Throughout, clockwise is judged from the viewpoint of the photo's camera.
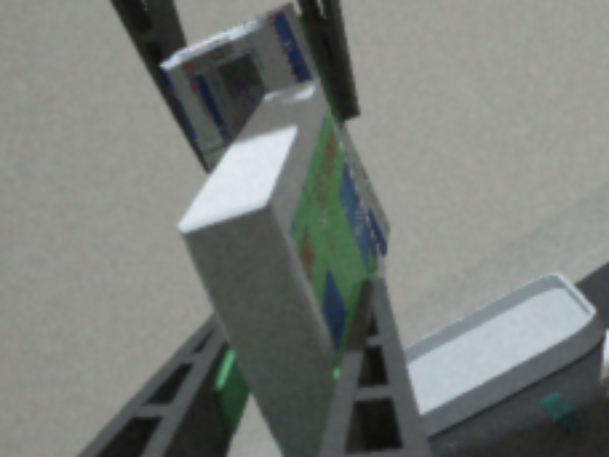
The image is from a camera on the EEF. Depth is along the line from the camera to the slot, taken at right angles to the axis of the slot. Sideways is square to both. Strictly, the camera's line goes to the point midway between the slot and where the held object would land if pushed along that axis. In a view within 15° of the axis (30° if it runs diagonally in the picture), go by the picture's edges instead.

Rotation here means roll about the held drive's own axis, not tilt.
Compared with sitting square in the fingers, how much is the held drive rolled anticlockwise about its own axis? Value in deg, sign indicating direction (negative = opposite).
10.1
